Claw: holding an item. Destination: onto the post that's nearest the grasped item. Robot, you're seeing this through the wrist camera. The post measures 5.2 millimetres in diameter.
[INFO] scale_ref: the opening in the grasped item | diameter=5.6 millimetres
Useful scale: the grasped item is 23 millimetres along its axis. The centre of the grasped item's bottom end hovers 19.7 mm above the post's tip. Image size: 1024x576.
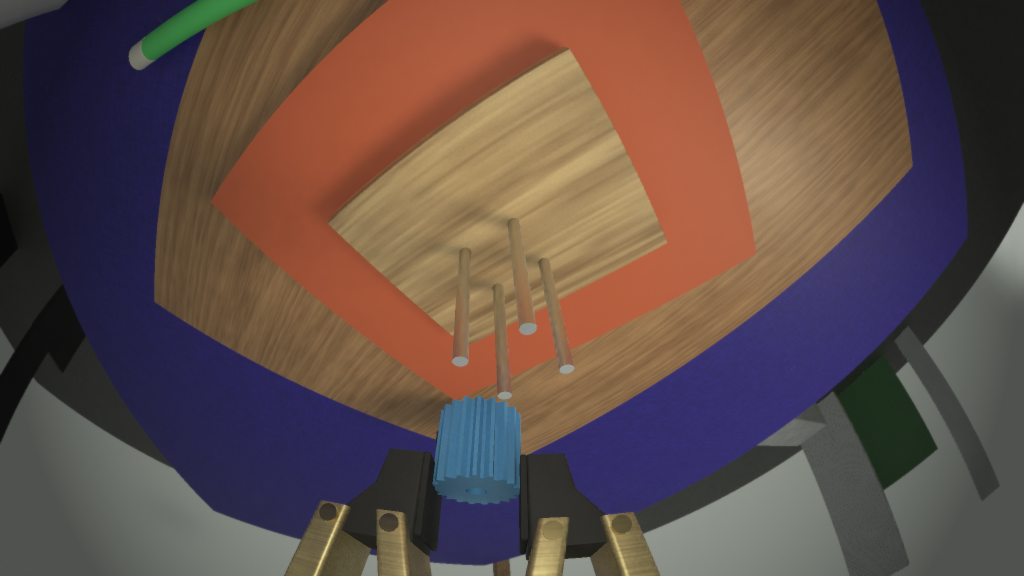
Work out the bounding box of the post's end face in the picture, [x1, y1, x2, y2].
[452, 356, 468, 366]
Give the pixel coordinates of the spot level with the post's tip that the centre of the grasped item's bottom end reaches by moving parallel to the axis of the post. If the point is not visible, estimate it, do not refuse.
x=479, y=365
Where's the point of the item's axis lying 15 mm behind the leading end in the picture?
x=477, y=464
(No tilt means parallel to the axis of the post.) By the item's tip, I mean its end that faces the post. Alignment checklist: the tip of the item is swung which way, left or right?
right
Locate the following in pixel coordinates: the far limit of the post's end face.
x=460, y=366
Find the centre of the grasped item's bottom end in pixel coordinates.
x=480, y=418
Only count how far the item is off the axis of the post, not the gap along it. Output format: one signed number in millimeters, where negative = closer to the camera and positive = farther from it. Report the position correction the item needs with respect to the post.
-1.8
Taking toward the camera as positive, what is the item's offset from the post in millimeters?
-1.8 mm
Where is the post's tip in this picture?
x=460, y=361
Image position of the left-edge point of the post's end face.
x=452, y=361
